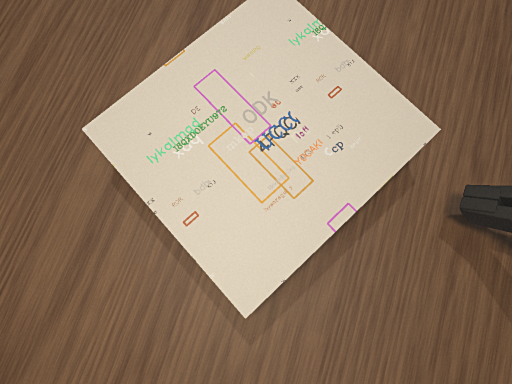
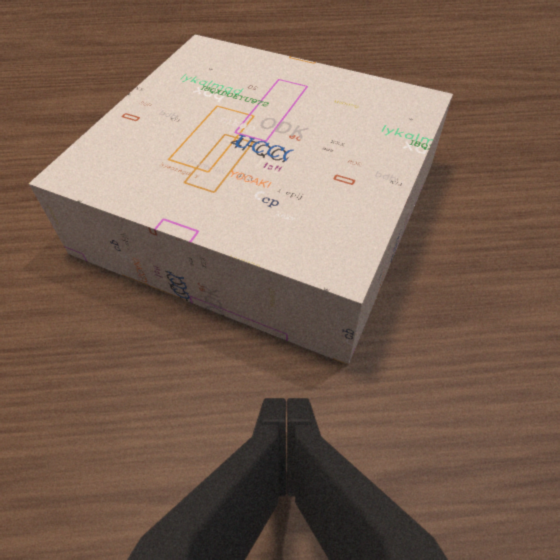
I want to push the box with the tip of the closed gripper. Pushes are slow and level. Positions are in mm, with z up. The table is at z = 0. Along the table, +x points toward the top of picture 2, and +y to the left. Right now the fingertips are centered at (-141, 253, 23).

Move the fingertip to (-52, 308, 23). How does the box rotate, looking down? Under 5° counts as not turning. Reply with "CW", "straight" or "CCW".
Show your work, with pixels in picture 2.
The push goes from (286, 432) to (163, 238).
In picture 2, it goes mostly up.
The center of mass is at (259, 174).
The push's line passes left of the center of mass.
Pushing up, left of the center of mass, turns it clockwise.
Answer: CW

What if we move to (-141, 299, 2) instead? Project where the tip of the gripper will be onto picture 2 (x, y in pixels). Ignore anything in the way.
(165, 453)
